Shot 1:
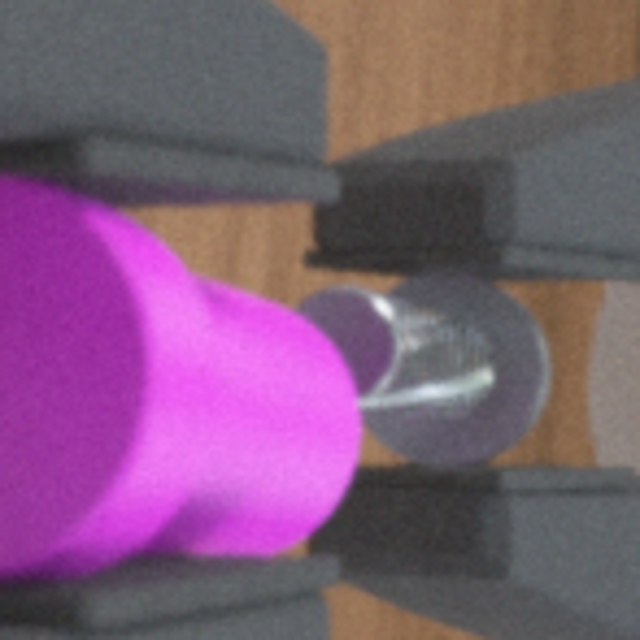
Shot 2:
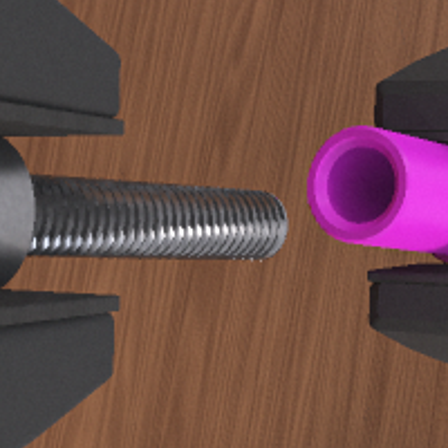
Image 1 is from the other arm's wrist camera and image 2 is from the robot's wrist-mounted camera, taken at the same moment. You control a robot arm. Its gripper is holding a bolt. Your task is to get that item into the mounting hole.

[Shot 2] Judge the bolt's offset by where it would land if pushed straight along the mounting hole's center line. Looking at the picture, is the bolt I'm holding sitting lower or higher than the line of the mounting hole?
lower
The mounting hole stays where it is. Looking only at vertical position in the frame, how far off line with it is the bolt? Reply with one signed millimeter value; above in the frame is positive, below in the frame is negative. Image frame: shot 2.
-6.5 mm
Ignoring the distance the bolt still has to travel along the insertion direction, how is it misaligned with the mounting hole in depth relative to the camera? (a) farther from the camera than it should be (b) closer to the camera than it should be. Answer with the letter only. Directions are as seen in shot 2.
b
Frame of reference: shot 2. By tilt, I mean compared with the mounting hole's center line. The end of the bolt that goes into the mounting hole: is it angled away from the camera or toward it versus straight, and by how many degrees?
Toward the camera, 3.4°
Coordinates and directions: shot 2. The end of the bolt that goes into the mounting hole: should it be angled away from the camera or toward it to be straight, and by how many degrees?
Away from the camera, 3.4°
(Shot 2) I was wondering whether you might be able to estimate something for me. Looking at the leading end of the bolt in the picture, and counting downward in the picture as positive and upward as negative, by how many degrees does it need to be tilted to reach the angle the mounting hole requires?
+3.1°
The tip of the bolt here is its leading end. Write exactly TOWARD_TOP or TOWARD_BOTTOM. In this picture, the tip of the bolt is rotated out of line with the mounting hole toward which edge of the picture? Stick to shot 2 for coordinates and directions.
TOWARD_TOP
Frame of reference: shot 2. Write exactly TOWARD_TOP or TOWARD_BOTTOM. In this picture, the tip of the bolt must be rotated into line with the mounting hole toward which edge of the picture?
TOWARD_BOTTOM
